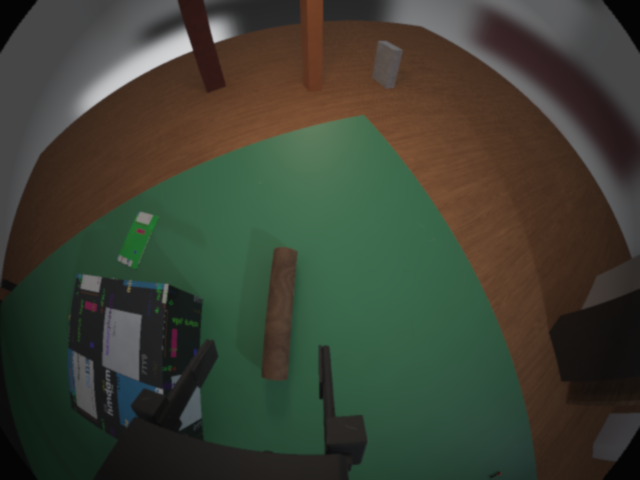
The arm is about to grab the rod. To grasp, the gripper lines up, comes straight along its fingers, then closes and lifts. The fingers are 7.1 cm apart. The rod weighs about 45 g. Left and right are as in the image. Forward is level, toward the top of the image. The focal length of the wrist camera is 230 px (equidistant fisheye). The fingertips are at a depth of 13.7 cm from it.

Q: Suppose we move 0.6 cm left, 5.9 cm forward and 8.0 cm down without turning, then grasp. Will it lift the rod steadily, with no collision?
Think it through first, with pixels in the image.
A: Open fingertips: (246, 290) and (312, 290)
Their height above the table: 1.3 cm
Way in: clear.
The fingers overlap it by 2.2 cm from their tips.
Width at the pads: 2.6 cm
Once gripped, the pads press on it head-on.
Weight: about 45 g
Center of mass: (279, 313)
The pads can hold that.
Answer: Yes.
